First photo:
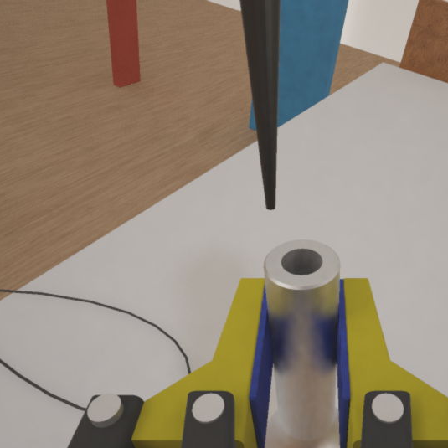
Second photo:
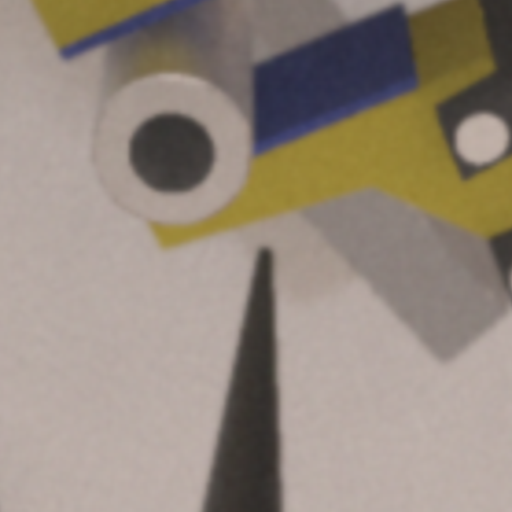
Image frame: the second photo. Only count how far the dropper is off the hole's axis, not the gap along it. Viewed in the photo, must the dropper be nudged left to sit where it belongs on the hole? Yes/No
Yes
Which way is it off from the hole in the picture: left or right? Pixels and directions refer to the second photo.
Right
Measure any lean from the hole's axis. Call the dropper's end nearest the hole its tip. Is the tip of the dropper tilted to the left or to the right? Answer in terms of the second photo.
The tip is tilted to the right.
